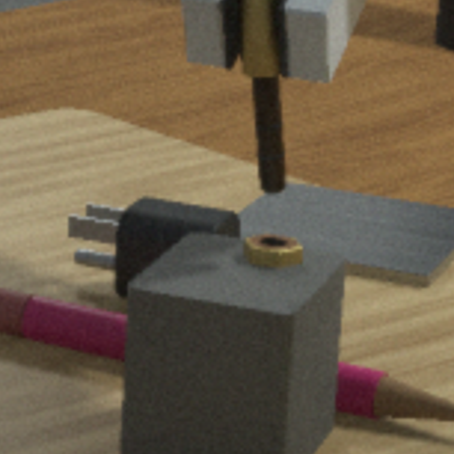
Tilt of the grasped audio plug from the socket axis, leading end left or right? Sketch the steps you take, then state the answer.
Leading end at (273, 190)
30 mm back along its center line: (264, 70)
If it were straight, that would be at (282, 66)
The difference has a component of 17.0 px left
At about 4.44 px/mm, that's 17.0 / 4.44 = 3.8 mm
Its top leans asin(3.8 / 30) = 7° that way, so its leading end points right
=> Right

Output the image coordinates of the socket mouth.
(273, 242)

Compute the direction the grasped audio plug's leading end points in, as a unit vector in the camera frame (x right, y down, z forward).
[0.14, 0.94, 0.32]

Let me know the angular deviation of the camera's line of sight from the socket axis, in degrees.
72°

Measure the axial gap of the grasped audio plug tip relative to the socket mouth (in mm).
12.5 mm

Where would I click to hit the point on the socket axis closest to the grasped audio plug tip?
(277, 191)

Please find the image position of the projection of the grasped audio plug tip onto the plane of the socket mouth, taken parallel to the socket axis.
(270, 241)
